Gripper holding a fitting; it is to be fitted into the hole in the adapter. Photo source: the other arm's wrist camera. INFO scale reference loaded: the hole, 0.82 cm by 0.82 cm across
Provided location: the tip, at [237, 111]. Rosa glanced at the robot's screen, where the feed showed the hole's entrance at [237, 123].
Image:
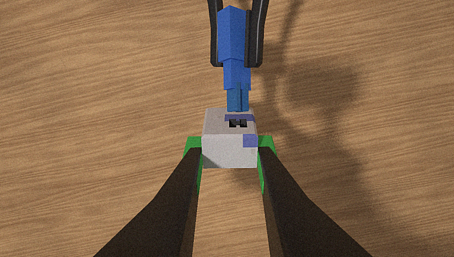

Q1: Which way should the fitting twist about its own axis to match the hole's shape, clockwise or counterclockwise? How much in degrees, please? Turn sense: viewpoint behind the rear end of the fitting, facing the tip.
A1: Can't tell exactly from this view: somewhere between 54.0° clockwise and 23.0° clockwise. A closer look or another angle would help.
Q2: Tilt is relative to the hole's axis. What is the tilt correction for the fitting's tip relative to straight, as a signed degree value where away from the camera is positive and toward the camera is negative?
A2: +30.9°
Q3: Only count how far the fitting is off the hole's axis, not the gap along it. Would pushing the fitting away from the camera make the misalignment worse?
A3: No
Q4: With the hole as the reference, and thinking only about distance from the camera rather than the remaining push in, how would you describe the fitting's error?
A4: Closer to the camera than the target
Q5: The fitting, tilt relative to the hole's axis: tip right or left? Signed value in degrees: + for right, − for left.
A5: 1.4
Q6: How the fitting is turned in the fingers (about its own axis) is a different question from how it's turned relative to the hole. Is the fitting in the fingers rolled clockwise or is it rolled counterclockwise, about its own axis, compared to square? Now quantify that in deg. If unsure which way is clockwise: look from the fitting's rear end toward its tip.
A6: Hard to tell from this view: somewhere between 30.0° clockwise and 1.0° counterclockwise. A closer look or another angle would help.
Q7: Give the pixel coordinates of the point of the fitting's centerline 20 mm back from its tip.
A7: [237, 68]
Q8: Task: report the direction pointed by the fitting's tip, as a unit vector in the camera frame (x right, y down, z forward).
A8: [0.02, 1.00, -0.02]
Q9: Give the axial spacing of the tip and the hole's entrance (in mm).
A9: 7.3
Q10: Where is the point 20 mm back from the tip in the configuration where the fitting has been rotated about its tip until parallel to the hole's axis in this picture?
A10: [238, 69]
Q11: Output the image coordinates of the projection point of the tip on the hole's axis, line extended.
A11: [238, 109]
